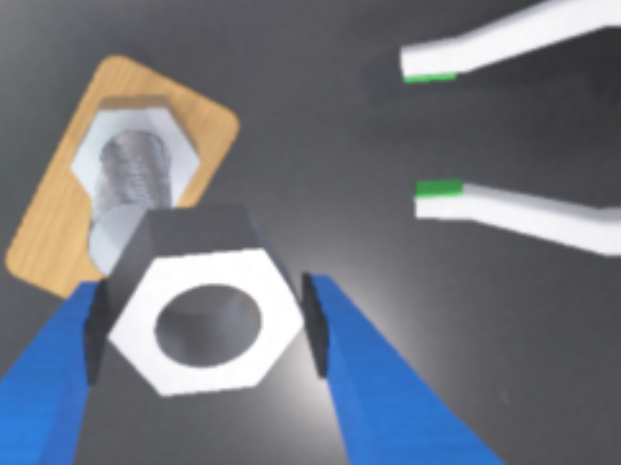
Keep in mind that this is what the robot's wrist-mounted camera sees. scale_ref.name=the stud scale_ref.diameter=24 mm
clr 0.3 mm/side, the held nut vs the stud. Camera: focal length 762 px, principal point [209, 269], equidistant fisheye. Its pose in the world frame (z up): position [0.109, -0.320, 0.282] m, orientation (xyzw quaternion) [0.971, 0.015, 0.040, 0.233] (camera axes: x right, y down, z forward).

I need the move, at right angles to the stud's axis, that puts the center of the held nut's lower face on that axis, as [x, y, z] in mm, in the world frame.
[-16.2, -1.1, 0.0]

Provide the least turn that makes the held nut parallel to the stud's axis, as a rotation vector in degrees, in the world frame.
[-8, -5, 0]

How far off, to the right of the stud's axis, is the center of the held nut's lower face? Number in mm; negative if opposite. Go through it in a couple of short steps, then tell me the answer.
Leading end at [195, 274], stud at [130, 245]
Gap along the axis ≈ 17.8 mm
Pushed straight on, it lands at [192, 242]
Its miss has a component of 61.9 px to the right
Scale that way ≈ 3.82 px/mm
Offset = 61.9 / 3.82 = 16.2 mm
=> 16.2

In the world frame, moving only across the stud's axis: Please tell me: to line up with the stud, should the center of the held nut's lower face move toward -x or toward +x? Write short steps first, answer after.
Move to the right ≈ -16.2 mm, along [1.00, 0.05, 0.00]
Move further from the camera ≈ 0.3 mm, along [0.05, -1.00, 0.00]
x: -16.2 × 1.0 + 0.3 × 0.05 = -16.2 mm
=> -x

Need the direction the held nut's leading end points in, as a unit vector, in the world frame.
[-0.09, 0.14, -0.99]

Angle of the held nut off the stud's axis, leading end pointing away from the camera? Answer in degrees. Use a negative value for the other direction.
-8

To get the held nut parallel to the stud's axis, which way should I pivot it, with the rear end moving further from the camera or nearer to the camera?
Nearer

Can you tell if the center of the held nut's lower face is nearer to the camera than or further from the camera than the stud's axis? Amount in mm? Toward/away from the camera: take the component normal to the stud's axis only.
0.3 mm nearer

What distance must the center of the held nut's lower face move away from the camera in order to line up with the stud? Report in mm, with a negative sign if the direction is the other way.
0.3

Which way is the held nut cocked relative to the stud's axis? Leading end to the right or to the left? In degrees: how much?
5° left

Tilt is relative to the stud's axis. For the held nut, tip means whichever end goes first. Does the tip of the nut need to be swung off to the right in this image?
Yes.

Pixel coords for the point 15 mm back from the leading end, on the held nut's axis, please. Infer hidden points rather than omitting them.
[205, 312]

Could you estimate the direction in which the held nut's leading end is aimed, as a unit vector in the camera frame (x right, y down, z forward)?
[-0.16, -0.57, 0.81]
